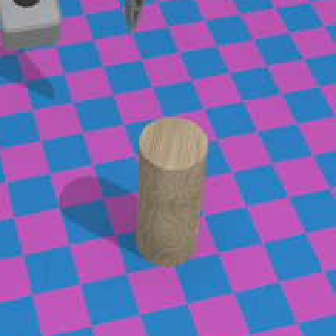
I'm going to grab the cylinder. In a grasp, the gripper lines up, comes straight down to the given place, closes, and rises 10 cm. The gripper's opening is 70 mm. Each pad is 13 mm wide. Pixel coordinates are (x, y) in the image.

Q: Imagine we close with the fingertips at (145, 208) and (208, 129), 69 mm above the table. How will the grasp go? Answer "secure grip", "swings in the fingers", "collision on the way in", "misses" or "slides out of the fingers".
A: secure grip
